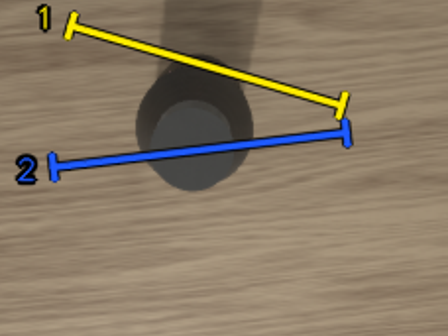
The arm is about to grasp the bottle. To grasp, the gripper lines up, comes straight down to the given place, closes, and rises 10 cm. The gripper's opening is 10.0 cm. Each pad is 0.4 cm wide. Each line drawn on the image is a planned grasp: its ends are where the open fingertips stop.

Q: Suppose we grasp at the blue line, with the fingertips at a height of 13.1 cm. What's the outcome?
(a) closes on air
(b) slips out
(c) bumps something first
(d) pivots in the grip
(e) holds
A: e
